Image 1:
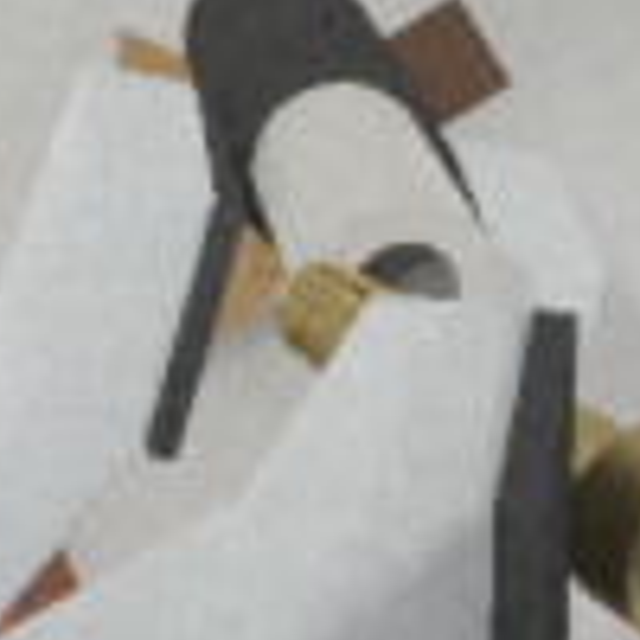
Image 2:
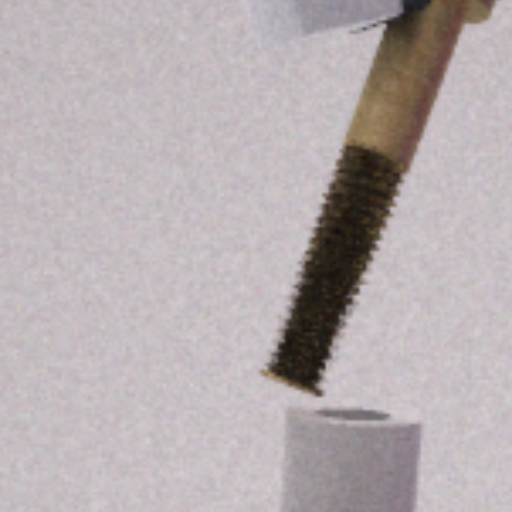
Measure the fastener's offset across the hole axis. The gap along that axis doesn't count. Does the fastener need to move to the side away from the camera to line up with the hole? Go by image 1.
Yes
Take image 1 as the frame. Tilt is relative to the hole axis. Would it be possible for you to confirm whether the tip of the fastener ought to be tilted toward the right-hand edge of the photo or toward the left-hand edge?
It ought to be tilted toward the right-hand edge.
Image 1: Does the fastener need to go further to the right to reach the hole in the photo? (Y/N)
Y
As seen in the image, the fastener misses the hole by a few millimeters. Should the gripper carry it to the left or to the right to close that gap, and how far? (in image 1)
To the right, 4.9 mm
